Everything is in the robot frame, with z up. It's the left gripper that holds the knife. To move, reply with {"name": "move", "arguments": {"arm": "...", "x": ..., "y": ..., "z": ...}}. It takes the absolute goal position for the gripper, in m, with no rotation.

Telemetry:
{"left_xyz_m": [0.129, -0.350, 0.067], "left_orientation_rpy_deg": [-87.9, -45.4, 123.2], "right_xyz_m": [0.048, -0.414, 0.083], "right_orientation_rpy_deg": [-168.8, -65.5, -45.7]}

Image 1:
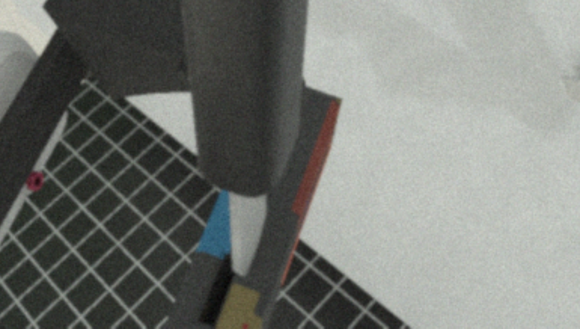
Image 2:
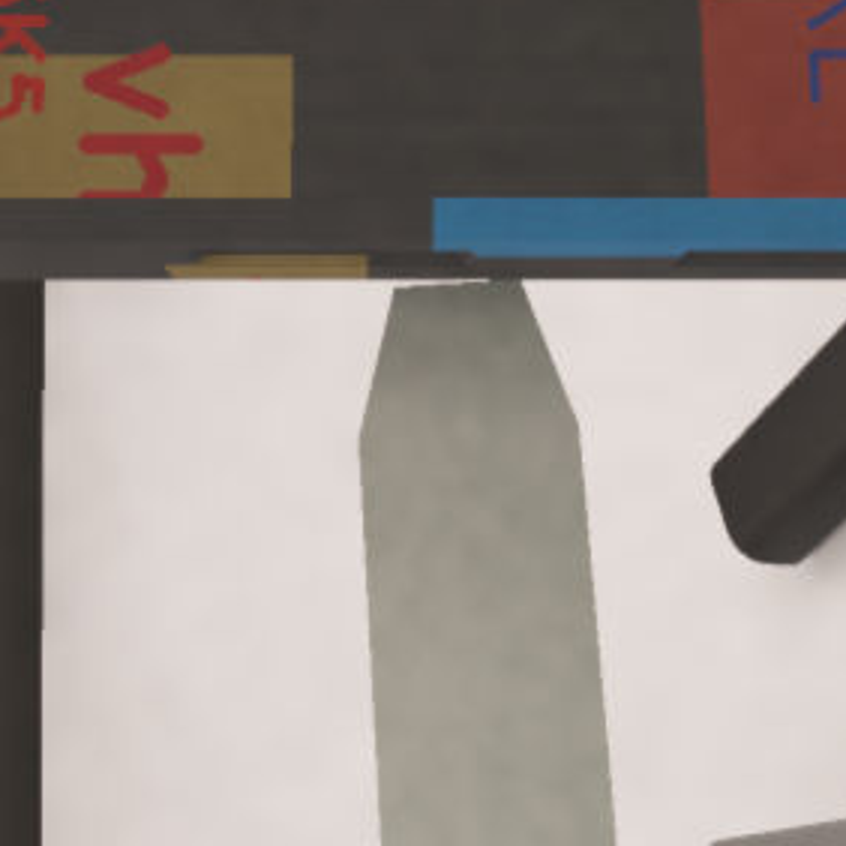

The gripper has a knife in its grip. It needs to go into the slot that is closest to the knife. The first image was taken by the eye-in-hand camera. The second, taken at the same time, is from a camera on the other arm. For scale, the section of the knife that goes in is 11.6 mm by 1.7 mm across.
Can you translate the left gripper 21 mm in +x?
{"name": "move", "arguments": {"arm": "left", "x": 0.150, "y": -0.350, "z": 0.067}}
